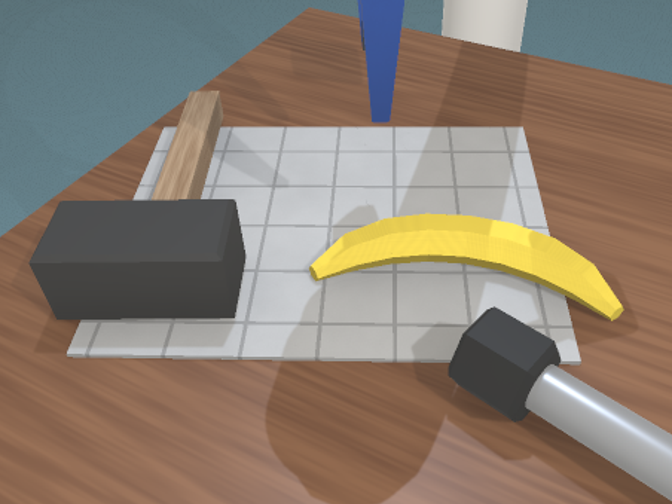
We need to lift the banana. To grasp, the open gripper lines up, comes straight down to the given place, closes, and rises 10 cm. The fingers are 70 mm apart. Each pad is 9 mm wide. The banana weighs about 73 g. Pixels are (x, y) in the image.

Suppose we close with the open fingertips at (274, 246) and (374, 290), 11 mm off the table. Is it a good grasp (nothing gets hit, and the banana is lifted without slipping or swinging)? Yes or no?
No
